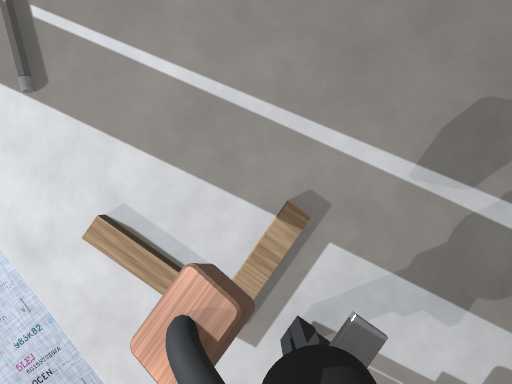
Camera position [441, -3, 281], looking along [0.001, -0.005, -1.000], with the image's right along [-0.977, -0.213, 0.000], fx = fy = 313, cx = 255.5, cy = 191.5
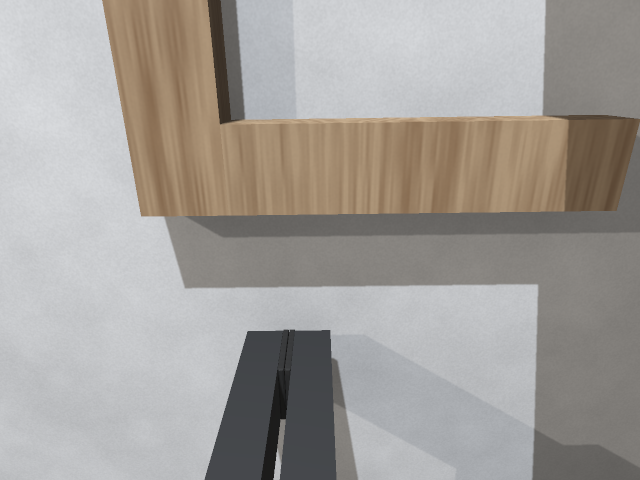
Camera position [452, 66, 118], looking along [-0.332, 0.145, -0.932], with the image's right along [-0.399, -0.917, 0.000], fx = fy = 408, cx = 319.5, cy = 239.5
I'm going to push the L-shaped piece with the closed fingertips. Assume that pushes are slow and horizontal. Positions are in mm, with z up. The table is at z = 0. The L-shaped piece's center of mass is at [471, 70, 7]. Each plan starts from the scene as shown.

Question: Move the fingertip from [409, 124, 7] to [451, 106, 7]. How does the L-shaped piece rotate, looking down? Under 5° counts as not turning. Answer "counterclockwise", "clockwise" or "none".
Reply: clockwise

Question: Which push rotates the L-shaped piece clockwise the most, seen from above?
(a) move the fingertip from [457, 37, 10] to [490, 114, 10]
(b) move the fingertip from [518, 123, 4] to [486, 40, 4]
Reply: (b)

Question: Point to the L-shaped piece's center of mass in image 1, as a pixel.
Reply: [205, 267]

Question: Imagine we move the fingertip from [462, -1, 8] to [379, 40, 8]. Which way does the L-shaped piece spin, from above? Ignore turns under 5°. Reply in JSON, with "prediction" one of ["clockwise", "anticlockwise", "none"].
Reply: {"prediction": "clockwise"}
